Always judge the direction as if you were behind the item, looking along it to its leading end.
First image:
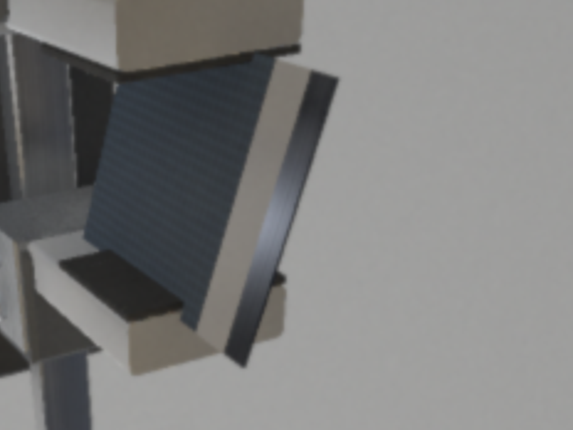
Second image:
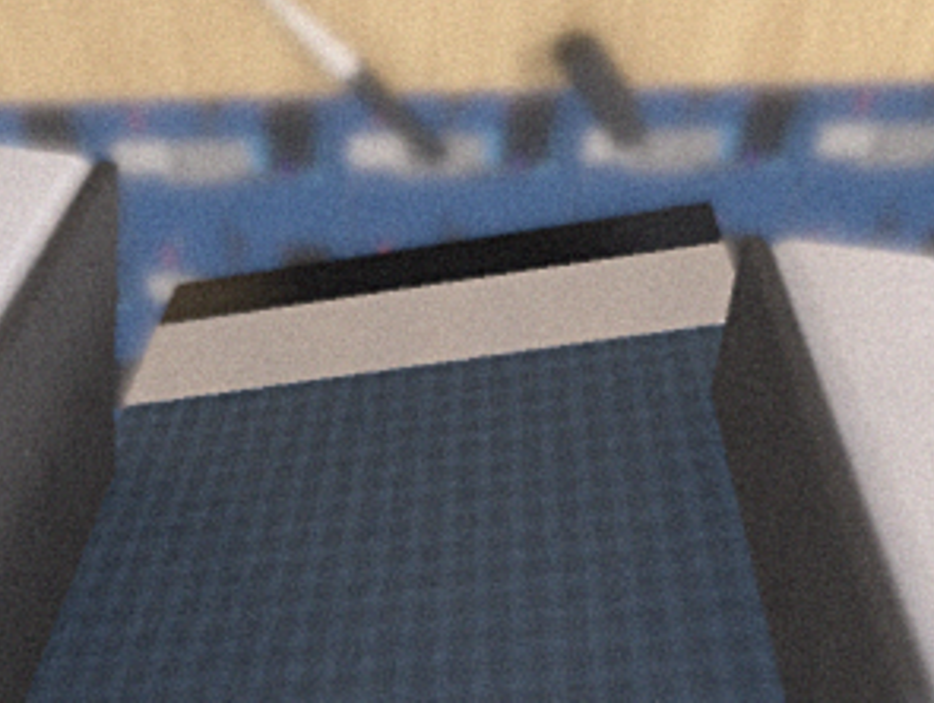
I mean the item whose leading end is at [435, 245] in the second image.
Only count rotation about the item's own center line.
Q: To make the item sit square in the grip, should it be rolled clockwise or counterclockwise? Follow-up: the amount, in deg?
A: clockwise, 18 deg

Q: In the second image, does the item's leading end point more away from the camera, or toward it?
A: away
